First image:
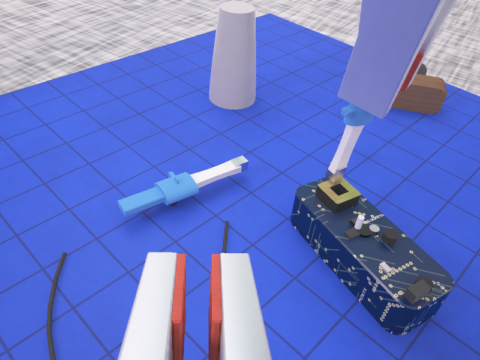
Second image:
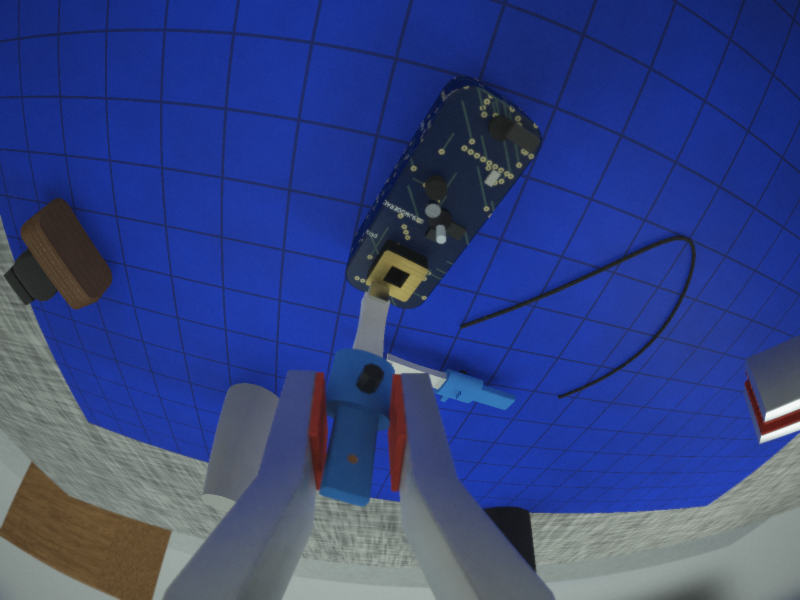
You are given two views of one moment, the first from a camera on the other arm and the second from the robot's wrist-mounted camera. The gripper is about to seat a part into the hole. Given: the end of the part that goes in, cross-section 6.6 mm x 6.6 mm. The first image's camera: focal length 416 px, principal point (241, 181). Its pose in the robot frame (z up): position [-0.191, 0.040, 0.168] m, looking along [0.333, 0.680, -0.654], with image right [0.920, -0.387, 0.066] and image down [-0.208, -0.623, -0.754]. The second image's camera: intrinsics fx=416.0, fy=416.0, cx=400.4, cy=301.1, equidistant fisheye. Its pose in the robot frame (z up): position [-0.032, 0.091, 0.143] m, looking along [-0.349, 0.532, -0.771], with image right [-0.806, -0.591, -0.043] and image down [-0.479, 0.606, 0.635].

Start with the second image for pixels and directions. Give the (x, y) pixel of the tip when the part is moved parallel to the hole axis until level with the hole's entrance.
(377, 290)
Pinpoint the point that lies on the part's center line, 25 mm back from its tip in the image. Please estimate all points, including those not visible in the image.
(369, 335)
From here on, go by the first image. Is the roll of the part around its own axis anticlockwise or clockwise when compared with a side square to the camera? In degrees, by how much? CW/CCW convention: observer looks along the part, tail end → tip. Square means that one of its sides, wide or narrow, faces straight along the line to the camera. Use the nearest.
Can't tell exactly from this view: probably between 56.0° clockwise and 27.0° clockwise. I'd look again from closer, or from another side.
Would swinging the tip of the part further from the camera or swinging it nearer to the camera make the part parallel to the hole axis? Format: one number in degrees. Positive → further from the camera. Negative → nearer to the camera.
-1.1
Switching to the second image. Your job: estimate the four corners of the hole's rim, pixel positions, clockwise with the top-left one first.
(392, 265), (410, 274), (400, 288), (382, 280)
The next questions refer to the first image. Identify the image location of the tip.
(333, 177)
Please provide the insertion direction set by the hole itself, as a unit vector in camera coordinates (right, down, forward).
[-0.07, 0.75, 0.65]
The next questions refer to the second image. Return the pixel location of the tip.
(377, 291)
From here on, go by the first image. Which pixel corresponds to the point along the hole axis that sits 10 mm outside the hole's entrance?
(343, 174)
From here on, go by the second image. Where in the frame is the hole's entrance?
(396, 277)
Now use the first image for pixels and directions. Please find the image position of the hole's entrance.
(339, 189)
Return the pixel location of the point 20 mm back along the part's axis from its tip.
(345, 148)
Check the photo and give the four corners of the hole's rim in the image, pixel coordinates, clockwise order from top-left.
(329, 187), (339, 183), (348, 191), (338, 195)
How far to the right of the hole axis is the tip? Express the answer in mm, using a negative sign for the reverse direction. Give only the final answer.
-5
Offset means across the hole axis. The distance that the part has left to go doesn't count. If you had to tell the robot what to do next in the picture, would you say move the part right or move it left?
I'd say move it right.
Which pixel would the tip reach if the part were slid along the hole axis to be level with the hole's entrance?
(333, 178)
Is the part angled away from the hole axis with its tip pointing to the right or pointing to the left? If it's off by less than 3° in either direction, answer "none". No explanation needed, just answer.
Left
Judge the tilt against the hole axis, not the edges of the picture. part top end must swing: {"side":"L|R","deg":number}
{"side":"L","deg":5.8}
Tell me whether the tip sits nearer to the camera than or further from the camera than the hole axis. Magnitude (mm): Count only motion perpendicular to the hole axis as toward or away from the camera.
8 mm further
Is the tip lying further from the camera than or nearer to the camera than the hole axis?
Further
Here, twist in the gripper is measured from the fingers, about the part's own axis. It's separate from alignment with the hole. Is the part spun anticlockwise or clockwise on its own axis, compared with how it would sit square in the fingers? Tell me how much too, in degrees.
19.4° clockwise
